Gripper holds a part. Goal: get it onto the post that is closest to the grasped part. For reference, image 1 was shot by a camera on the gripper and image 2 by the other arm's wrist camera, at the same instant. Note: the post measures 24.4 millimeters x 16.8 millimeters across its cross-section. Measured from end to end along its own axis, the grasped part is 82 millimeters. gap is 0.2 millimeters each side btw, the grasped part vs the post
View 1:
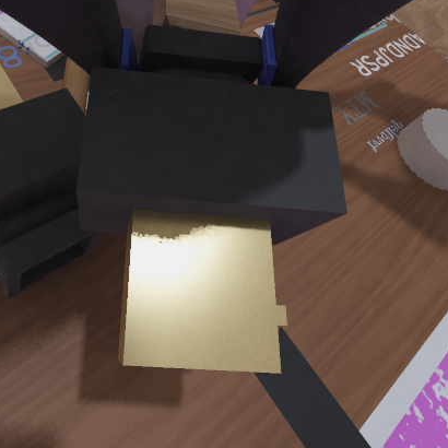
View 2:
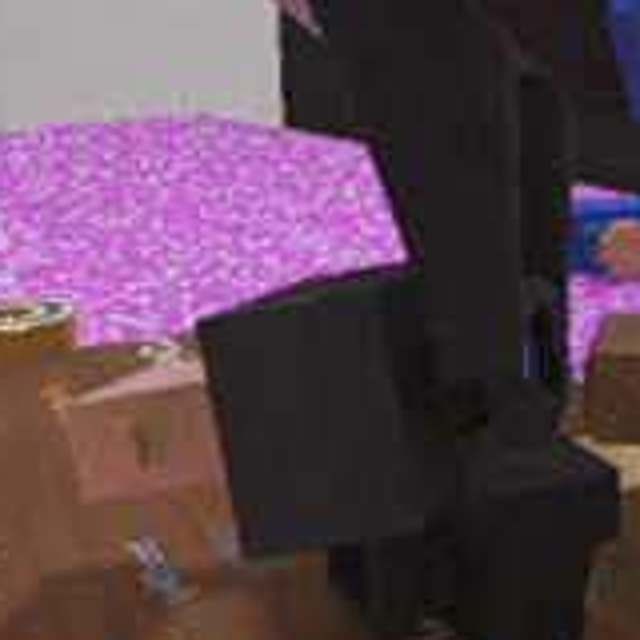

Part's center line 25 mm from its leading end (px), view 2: (414, 378)
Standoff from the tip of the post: 0.8 cm
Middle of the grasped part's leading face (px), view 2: (547, 355)
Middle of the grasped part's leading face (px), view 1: (195, 56)
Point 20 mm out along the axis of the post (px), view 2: (481, 373)
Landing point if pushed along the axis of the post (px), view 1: (194, 38)
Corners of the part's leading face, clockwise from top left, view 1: (145, 23), (263, 37), (235, 84), (136, 73)
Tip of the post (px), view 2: (590, 376)

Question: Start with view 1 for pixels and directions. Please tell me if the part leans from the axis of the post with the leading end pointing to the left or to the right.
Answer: Right

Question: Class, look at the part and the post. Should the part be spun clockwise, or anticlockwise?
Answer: clockwise

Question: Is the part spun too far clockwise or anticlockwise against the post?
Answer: anticlockwise
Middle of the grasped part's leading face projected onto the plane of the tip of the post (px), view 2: (591, 356)

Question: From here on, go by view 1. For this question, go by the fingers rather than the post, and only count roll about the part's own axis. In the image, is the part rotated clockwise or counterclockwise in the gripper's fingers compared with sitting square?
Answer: clockwise

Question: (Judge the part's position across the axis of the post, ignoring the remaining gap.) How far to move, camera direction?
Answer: 4 mm away from the camera.

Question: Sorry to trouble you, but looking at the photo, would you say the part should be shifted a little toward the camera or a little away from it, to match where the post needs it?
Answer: away
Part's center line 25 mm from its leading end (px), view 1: (194, 131)
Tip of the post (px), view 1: (195, 47)

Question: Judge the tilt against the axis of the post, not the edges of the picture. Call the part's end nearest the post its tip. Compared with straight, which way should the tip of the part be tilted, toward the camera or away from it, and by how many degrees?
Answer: Away from the camera, 11°

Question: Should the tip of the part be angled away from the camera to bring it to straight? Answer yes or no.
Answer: yes
